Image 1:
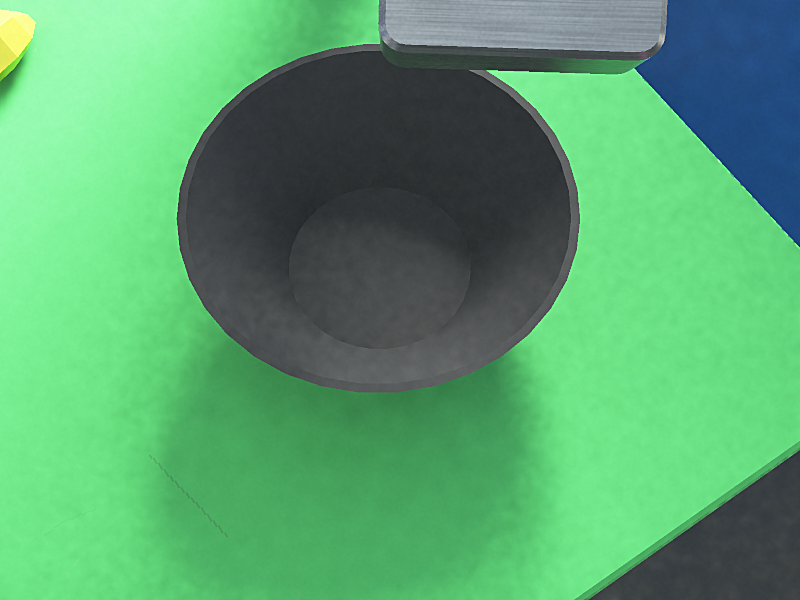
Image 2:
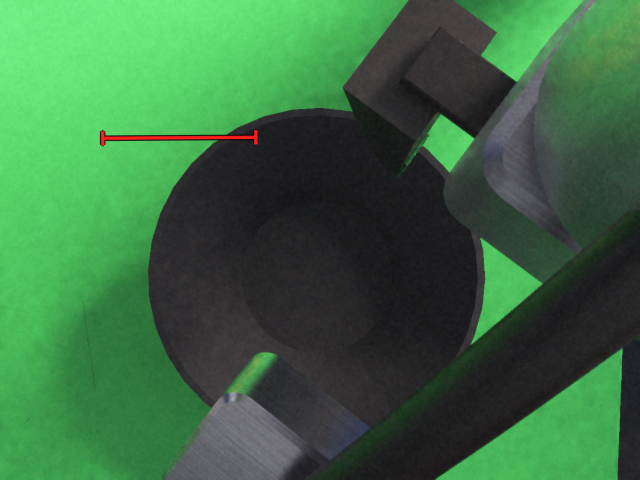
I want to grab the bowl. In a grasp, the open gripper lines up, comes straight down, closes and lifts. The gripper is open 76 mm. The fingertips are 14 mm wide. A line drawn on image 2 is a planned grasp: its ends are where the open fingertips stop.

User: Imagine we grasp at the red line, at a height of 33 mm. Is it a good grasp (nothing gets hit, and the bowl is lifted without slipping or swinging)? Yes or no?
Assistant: No
